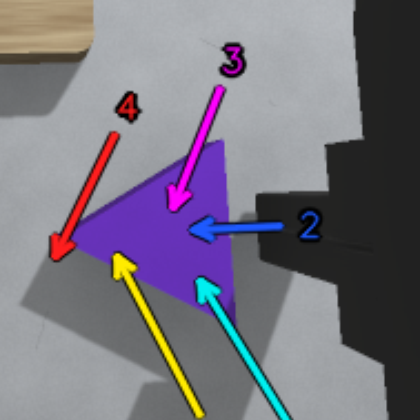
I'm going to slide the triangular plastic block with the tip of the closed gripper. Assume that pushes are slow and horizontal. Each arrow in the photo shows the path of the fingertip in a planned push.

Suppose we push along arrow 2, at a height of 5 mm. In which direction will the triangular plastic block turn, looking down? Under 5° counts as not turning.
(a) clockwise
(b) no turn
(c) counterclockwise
b
